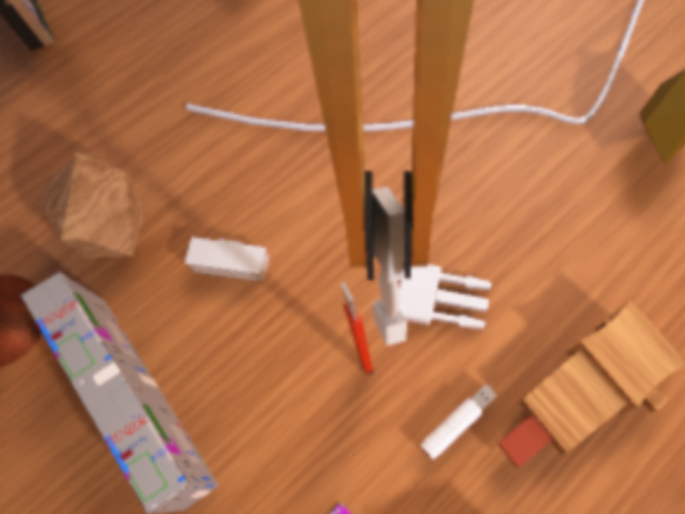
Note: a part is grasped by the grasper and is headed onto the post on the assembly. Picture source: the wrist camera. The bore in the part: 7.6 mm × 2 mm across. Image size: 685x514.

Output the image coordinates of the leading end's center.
[389, 330]
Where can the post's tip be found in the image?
[347, 291]
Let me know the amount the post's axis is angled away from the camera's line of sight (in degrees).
18.6°
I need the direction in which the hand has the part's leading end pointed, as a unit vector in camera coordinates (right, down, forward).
[-0.02, 0.75, 0.66]
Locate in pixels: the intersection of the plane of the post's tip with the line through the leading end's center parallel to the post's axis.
[390, 338]
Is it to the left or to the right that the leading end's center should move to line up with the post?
Left
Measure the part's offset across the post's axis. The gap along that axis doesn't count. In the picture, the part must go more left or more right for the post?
More left
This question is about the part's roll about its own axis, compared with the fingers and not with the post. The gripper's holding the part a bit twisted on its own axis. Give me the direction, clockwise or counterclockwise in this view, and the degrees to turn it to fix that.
Clockwise, 20.1°
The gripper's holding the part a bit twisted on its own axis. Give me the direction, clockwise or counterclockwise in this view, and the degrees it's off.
Counterclockwise, 20.1°
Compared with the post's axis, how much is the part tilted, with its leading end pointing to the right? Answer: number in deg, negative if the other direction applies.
-5.5
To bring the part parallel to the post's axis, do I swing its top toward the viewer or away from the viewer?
Toward
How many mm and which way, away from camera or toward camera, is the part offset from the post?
18.2 mm toward the camera.
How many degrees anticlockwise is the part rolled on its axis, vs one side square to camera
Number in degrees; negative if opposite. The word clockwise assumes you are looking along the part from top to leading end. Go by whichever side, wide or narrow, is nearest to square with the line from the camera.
20.1
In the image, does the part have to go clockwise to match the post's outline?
No.
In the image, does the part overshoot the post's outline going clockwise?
Yes.
